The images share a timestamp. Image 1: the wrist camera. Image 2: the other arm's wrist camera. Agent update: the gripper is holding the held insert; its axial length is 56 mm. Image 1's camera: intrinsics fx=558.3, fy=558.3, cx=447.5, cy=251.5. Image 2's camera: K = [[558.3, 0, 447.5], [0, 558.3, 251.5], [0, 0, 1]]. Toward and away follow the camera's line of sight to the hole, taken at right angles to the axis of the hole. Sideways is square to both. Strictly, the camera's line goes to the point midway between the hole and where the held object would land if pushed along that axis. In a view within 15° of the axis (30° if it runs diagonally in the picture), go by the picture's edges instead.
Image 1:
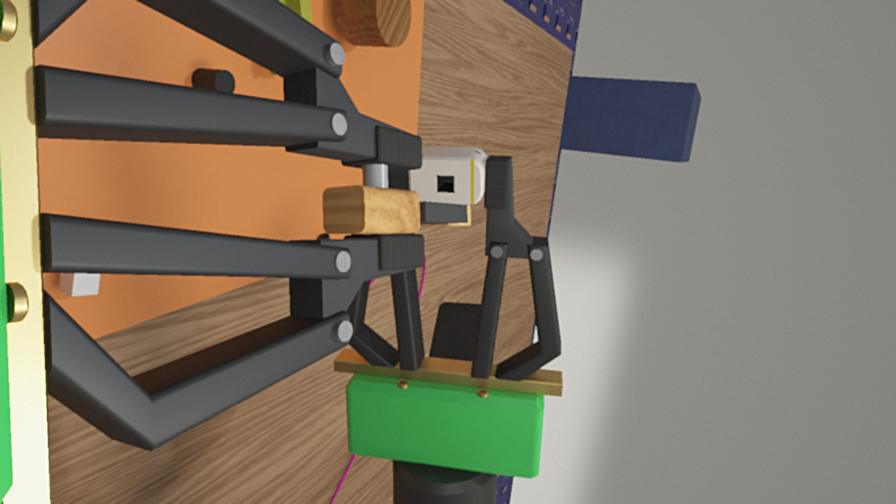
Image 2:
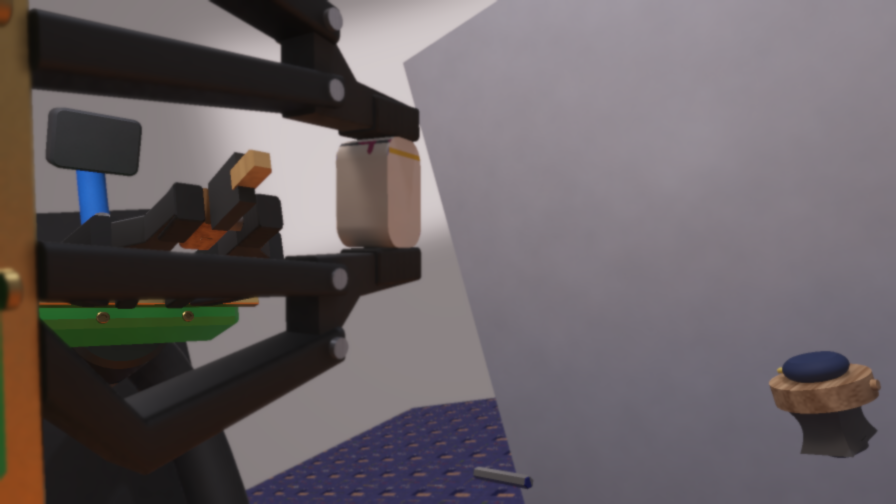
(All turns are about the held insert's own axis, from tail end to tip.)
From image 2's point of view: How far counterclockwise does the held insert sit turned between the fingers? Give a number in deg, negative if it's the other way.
0
